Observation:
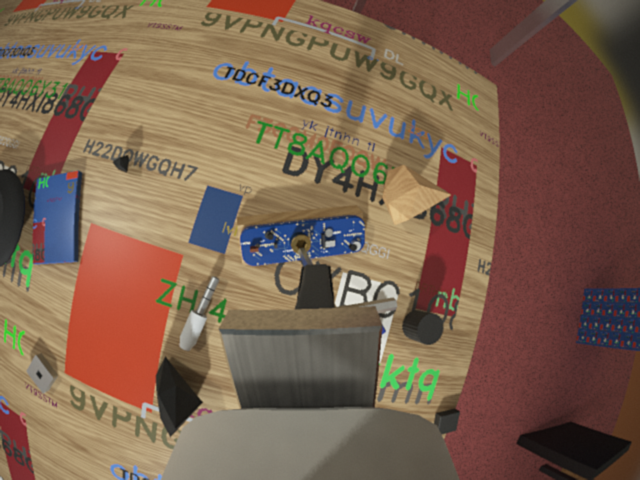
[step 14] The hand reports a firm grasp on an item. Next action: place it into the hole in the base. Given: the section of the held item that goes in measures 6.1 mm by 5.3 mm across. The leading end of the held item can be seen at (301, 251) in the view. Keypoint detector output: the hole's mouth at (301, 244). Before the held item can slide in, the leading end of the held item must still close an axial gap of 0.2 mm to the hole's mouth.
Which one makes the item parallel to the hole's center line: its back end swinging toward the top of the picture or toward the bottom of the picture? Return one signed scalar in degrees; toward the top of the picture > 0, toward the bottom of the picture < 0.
1

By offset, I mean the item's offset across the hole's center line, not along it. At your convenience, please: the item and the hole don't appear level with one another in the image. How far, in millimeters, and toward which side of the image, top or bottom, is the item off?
Toward the bottom, 4.8 mm

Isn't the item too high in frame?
No

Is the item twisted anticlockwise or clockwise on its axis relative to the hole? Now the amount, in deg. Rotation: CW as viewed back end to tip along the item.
Hard to tell from this view: probably between 9° clockwise and 19° anticlockwise. A closer look or another angle would help.
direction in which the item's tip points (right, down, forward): [-0.22, -0.29, 0.93]
